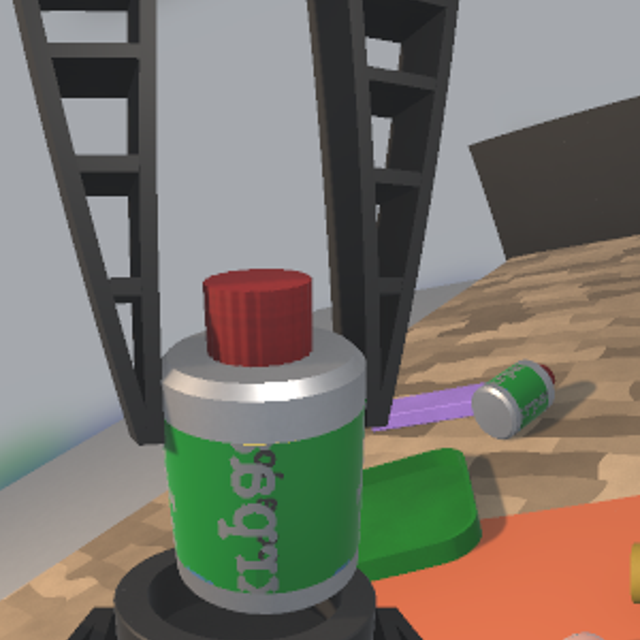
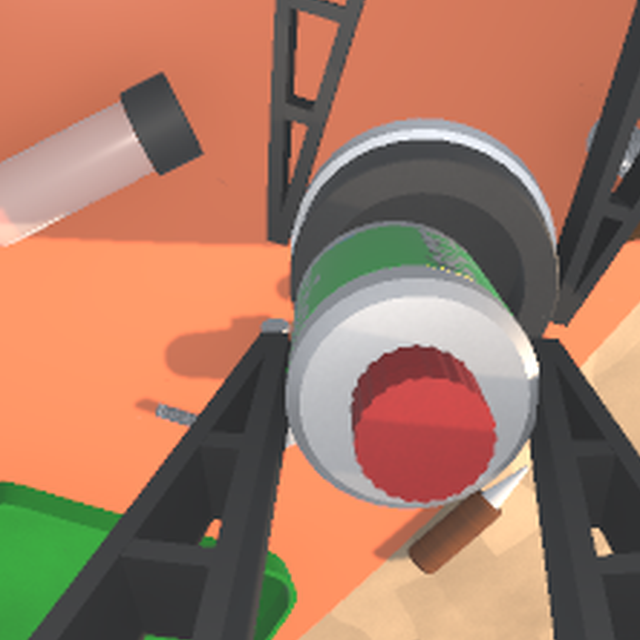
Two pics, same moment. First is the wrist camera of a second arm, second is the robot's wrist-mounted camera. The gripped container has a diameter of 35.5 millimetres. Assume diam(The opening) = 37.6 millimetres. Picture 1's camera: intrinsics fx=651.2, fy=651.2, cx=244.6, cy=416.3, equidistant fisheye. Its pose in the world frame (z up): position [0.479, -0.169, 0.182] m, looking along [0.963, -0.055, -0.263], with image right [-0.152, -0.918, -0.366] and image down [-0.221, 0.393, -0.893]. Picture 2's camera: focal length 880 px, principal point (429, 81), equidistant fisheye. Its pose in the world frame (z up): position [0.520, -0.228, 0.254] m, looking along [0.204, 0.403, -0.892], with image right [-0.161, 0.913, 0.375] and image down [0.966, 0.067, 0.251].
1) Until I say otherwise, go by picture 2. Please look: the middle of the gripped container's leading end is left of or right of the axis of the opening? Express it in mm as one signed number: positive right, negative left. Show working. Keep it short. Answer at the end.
Leading end at (392, 312), opening at (424, 287)
Gap along the axis ≈ 3.3 mm
Pushed straight in, it lands at (392, 304)
Its miss has a component of 31.0 px left
Scale that way ≈ 5.39 px/mm
Offset = 31.0 / 5.39 = 5.8 mm
Answer: -5.8
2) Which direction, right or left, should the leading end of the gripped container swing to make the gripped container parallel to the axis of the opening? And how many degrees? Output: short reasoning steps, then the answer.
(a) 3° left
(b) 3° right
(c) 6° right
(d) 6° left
Leading end at (392, 312)
50 mm back along its center line: (420, 422)
If it were straight, that would be at (382, 479)
The difference has a component of 37.5 px right
At about 7.66 px/mm, that's 37.5 / 7.66 = 4.9 mm
Its back end leans asin(4.9 / 50) = 6° that way, so its leading end points left
Answer: c
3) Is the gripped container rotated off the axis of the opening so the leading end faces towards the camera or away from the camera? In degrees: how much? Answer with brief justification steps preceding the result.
Leading end at (392, 312)
50 mm back along its center line: (420, 422)
If it were straight, that would be at (382, 479)
The difference has a component of 52.8 px towards the camera
At about 5.97 px/mm, that's 52.8 / 5.97 = 8.8 mm
Its back end leans asin(8.8 / 50) = 10° that way, so its leading end points away from the camera
Answer: Away, 10°
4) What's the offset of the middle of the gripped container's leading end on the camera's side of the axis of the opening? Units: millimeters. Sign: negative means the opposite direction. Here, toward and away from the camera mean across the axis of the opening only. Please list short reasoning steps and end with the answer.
Picture 2: leading end at (392, 312), opening at (424, 287)
Picture 1: leading end at (267, 562), opening at (245, 589)
Let g be the gap along the axis, d the offset away from picture 2's camera, and s the offset to the right in picture 2
s ≈ -5.7 mm
In picture 2 it looks 4.6 mm out along the axis: 0.43 g + 0.9 d + 0.04 s = 4.6
In picture 1 it looks 5.4 mm out along the axis: 0.88 g + 0.45 d - 0.13 s = 5.4
Solving: g = 3.4 mm, d = 3.8 mm
Answer: -3.8
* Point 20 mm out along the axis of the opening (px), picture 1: (245, 492)
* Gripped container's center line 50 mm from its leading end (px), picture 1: (258, 314)
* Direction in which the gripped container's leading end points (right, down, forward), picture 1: [0.04, 0.91, 0.41]
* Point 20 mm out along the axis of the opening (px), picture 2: (424, 339)
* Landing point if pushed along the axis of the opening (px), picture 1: (267, 577)
